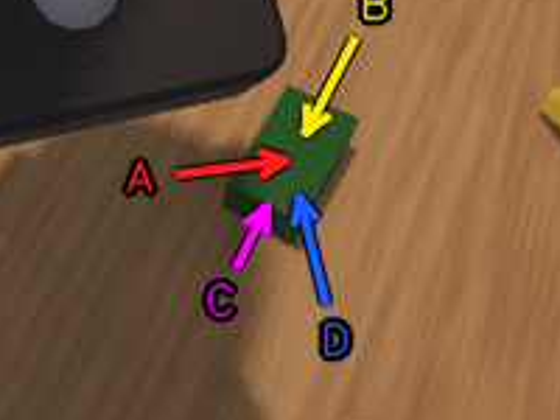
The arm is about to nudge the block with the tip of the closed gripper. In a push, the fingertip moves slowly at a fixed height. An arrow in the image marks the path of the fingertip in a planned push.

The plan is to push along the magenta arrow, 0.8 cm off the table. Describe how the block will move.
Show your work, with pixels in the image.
The push goes from (236, 265) to (266, 207).
In the image, it goes mostly up.
The center of mass is at (290, 163).
The push's line passes through the center of mass.
Pushing up, through the center of mass, slides it with almost no turn.
Answer: It slides along with almost no turn.
